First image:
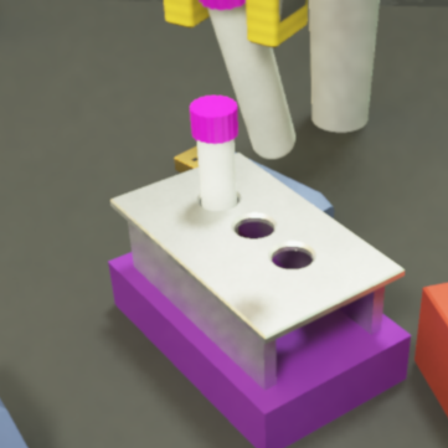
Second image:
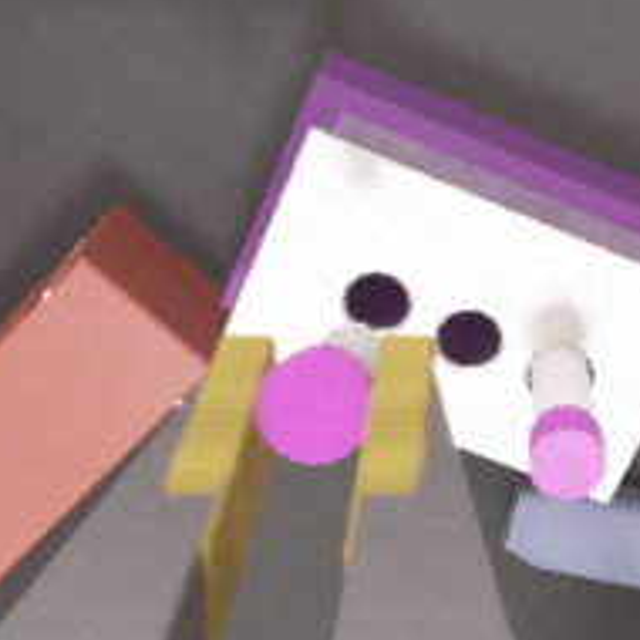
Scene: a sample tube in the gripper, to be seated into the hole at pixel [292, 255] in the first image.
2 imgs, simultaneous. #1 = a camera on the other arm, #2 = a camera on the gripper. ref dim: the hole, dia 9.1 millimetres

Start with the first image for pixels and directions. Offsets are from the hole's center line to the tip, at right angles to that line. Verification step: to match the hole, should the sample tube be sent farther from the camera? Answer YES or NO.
YES

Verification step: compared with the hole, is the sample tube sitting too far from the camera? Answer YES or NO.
NO

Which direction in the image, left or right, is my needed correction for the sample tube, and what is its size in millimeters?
Right, 3.3 mm

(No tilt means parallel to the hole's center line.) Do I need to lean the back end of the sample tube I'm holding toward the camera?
No.

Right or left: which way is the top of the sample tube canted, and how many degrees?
Left, 11 degrees

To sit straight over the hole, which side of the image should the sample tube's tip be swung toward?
Left

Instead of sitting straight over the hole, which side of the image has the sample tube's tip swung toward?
Right
